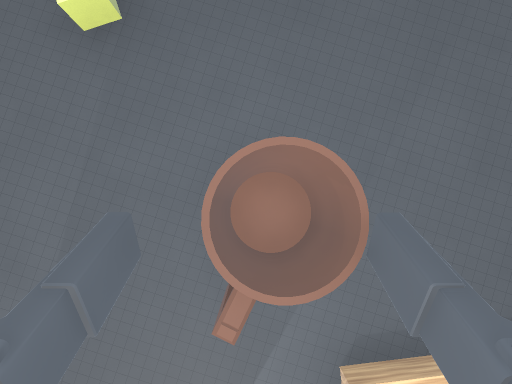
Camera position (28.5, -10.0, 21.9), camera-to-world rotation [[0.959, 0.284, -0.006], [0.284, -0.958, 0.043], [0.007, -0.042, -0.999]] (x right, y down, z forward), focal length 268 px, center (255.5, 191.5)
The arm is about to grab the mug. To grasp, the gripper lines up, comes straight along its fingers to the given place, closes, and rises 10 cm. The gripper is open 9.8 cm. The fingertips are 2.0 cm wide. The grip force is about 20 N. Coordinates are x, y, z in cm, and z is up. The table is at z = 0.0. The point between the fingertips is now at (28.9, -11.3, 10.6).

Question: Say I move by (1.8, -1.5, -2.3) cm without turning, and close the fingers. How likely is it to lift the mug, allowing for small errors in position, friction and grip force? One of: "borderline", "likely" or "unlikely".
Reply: likely

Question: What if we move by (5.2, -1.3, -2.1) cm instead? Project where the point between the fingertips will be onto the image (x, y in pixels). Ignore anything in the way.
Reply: (347, 284)

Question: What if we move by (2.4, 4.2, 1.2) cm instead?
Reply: (346, 150)
